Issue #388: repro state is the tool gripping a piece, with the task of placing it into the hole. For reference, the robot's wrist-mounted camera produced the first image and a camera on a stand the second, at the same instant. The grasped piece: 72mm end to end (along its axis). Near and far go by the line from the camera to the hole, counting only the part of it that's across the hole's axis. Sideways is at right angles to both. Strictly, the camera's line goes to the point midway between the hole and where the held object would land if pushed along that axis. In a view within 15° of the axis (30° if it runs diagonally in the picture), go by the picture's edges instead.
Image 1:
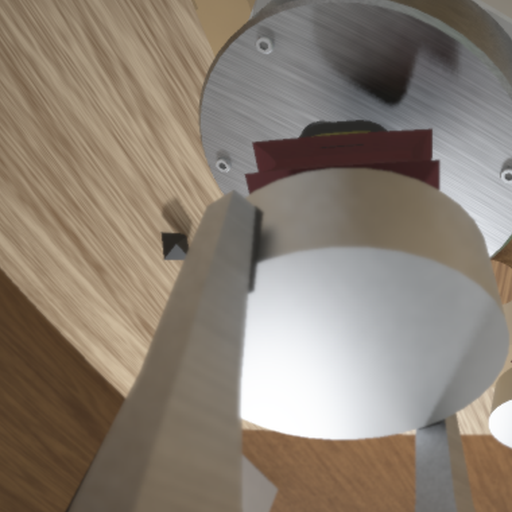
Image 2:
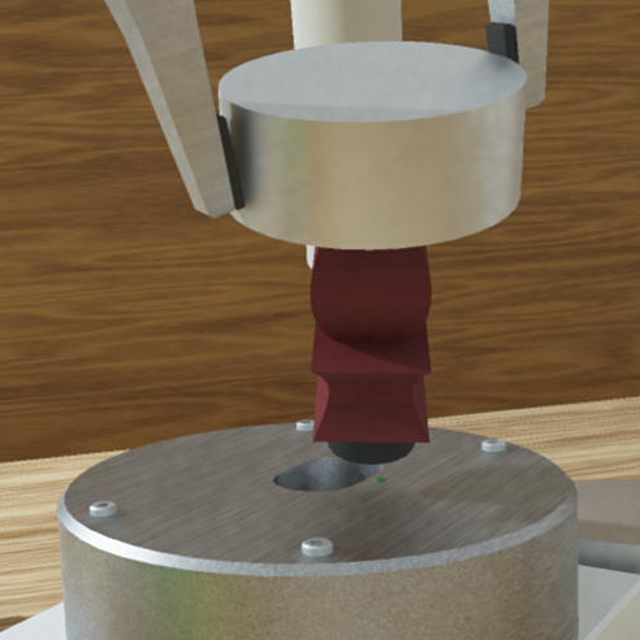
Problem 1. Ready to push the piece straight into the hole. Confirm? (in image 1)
Not yet. Tilt the piece's tail end 14° to the left and 10° further from the camera, pivoting on its tip. Turn it 28° clockwise, as seen from its tail end. Shift the piece 9.9 mm further from the camera. Then guide it straight in.
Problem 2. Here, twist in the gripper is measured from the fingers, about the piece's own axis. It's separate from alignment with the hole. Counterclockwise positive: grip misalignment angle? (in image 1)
-31°
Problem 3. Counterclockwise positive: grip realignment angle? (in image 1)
+31°
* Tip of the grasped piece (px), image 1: (344, 148)
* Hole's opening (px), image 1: (342, 154)
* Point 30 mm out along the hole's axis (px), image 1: (309, 219)
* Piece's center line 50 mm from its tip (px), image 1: (345, 277)
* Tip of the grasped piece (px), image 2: (370, 430)
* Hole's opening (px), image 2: (328, 473)
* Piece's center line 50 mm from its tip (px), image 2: (370, 194)
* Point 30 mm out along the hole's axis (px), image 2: (323, 330)
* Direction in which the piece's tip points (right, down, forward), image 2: [0.06, 0.90, 0.42]
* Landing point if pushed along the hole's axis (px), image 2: (372, 478)
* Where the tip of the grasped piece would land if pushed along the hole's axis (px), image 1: (354, 129)
